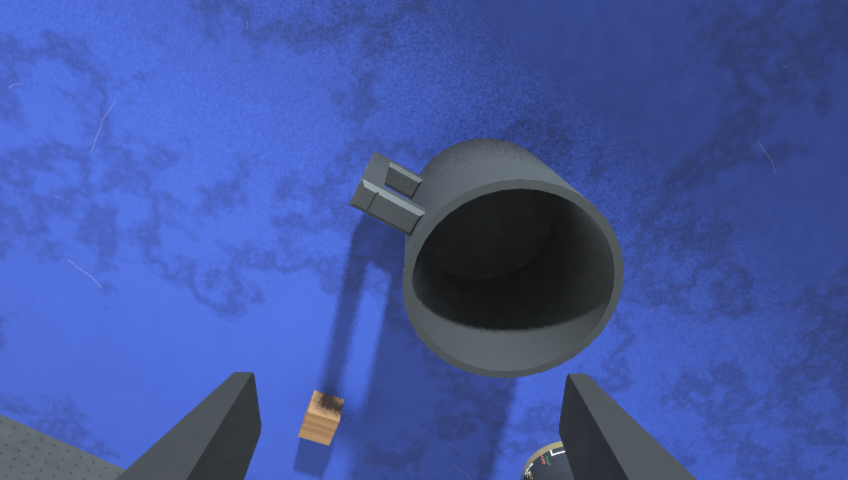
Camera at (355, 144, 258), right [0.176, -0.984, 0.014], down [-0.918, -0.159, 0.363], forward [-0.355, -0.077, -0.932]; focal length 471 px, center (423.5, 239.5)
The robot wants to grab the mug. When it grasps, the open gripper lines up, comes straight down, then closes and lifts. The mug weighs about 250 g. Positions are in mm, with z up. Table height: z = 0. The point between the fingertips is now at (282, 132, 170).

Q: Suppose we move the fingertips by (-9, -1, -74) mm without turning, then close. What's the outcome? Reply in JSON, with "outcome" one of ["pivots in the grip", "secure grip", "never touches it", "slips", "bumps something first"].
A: {"outcome": "never touches it"}

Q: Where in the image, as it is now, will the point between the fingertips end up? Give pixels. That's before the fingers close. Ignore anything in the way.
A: (413, 288)

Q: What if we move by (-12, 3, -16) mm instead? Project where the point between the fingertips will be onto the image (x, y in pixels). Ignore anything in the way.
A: (394, 394)
